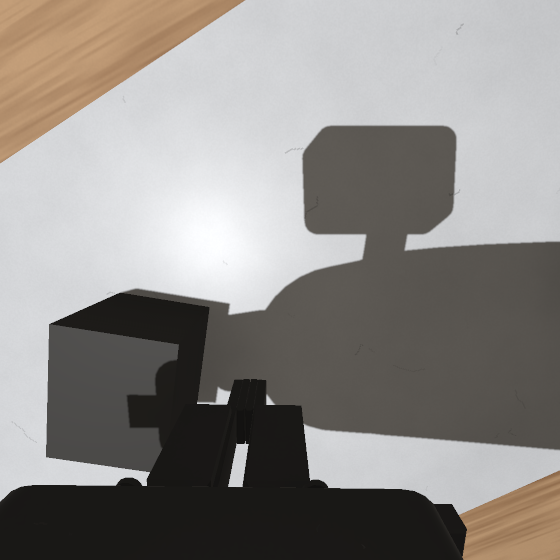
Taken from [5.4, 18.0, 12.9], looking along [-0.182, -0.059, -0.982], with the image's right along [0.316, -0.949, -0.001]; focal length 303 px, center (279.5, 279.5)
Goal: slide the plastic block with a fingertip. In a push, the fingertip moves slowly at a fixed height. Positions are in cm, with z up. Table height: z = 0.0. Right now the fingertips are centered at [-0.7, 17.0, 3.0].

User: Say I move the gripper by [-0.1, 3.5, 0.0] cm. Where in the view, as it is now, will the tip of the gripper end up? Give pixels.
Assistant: [155, 369]

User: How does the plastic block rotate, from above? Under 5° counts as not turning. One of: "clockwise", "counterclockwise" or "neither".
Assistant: counterclockwise
